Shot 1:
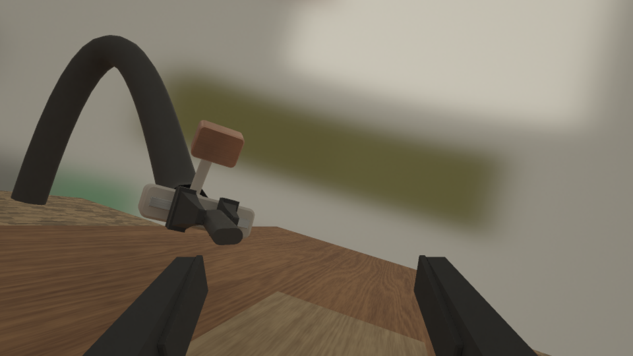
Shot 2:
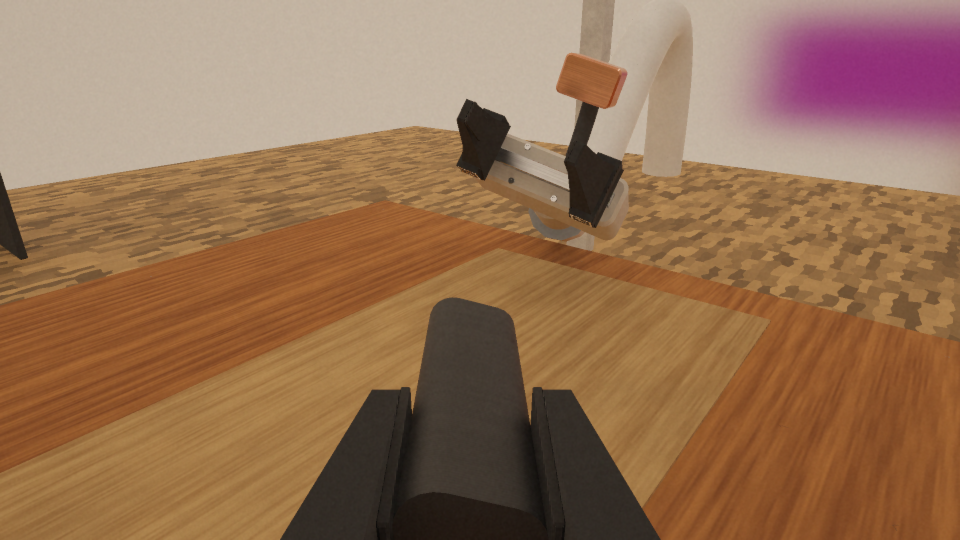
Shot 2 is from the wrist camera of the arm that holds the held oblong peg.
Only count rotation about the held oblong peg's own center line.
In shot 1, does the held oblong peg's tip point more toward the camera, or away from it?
toward
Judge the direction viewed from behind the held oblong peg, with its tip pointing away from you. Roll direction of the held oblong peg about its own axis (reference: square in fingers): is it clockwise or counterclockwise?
clockwise
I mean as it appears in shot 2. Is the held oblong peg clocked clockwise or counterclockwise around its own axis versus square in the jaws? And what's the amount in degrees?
15.3° clockwise
